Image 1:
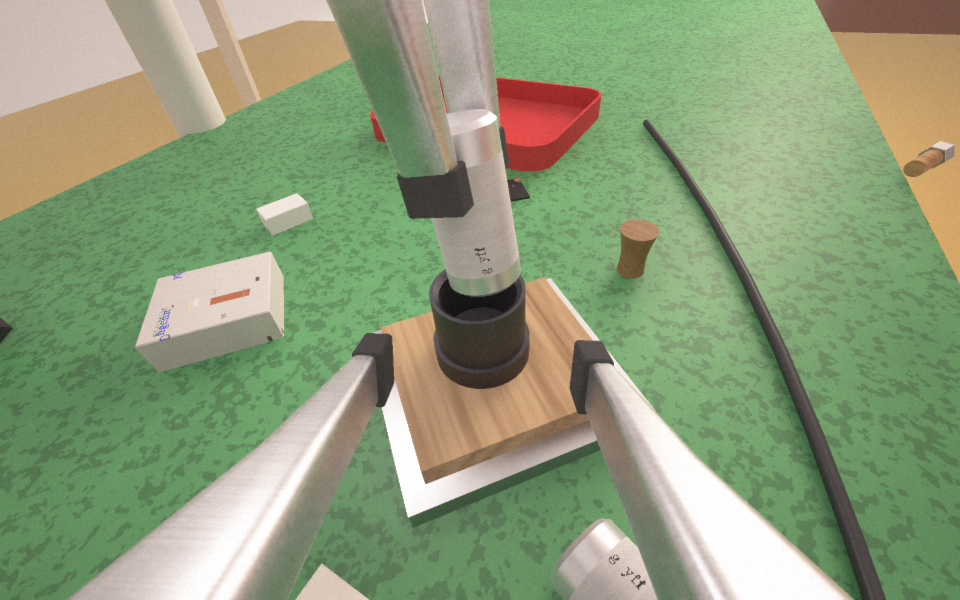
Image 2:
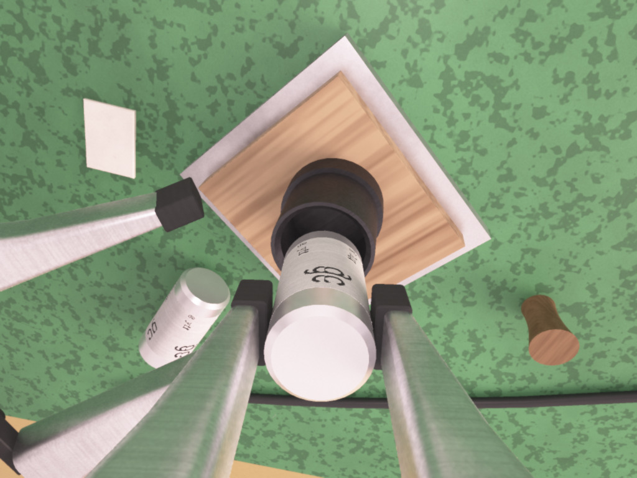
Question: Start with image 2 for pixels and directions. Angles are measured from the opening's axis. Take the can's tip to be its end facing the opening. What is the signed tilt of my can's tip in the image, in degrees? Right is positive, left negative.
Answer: -5°

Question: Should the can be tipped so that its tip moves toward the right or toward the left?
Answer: Its tip should move toward the right.

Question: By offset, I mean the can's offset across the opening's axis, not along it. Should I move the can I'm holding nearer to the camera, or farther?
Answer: I should move it nearer.

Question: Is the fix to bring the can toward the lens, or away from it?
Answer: Toward the lens, 3.4 mm.

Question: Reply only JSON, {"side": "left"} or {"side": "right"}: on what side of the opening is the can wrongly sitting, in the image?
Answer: {"side": "right"}

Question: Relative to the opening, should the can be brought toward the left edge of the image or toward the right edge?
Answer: It should be brought toward the left edge.

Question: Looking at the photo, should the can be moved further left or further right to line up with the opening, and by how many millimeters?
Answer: Further left, 1.7 mm

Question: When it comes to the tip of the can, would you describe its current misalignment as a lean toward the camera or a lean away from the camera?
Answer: Away

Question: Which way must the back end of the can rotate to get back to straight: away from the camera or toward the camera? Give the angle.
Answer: Away from the camera, 11°

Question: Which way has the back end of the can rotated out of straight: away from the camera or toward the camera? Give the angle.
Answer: Toward the camera, 11°
